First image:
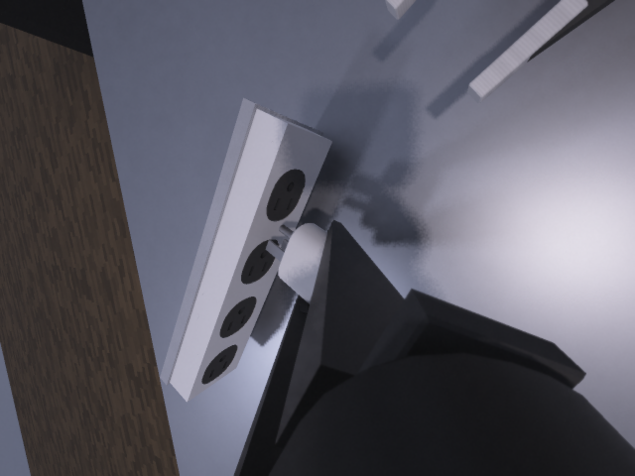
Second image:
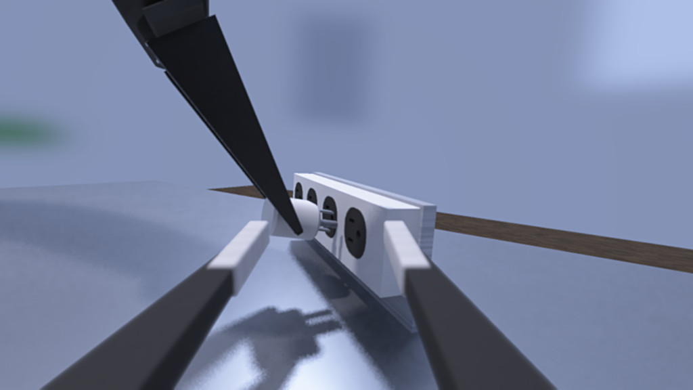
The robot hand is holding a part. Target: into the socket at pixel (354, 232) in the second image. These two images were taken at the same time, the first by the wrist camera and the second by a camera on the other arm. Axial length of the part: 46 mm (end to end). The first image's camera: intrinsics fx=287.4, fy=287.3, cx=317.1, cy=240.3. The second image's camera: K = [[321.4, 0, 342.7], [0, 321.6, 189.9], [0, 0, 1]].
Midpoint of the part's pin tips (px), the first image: x=278, y=236
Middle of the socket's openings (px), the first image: x=286, y=196
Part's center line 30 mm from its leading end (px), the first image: x=312, y=263
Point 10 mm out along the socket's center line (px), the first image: x=299, y=204
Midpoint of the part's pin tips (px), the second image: x=333, y=223
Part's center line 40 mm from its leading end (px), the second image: x=276, y=215
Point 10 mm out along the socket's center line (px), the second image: x=339, y=233
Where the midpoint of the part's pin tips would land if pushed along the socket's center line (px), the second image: x=340, y=222
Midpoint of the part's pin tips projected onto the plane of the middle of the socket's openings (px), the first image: x=272, y=232
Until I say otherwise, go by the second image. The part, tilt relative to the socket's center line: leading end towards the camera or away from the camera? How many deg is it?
Away, 4°
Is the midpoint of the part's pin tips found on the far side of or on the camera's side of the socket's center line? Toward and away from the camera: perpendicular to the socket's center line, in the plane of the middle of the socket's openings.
Far side
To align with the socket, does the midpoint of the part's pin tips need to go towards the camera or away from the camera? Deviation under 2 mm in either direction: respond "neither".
Towards
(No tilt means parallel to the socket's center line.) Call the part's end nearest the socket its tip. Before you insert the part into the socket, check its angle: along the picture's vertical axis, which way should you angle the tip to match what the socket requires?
Up
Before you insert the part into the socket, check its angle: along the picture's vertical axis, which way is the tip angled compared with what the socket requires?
Down
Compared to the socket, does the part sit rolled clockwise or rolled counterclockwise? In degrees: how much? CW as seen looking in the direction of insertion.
Counterclockwise, 1°
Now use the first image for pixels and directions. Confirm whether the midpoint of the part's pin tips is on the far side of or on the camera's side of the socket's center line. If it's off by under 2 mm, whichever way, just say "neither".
Far side
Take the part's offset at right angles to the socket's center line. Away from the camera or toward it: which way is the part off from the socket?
away
